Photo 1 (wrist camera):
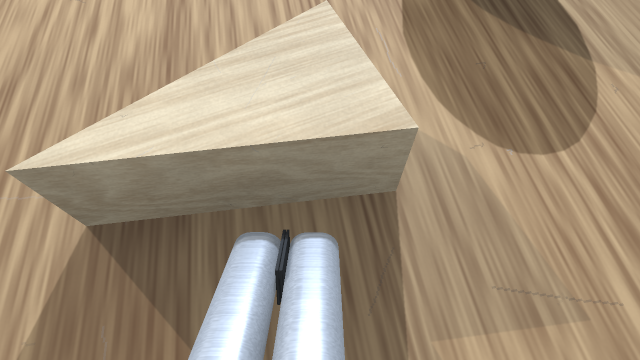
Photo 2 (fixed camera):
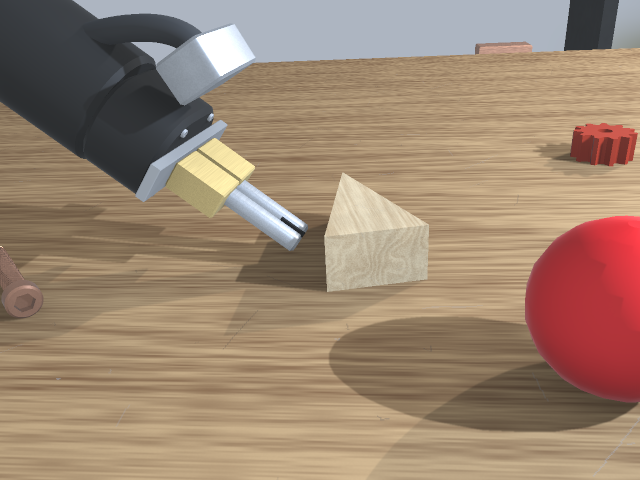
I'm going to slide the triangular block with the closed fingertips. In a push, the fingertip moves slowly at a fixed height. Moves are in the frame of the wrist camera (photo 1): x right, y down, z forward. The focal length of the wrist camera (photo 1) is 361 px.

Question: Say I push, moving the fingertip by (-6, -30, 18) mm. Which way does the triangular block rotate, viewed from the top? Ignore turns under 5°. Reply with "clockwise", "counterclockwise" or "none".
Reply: none

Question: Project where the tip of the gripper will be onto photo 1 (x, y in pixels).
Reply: (271, 137)

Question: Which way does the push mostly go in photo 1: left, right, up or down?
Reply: up

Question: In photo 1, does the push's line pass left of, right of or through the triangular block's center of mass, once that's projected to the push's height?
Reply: Through it

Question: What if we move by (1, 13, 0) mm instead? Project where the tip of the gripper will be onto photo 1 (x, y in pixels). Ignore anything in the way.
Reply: (290, 294)
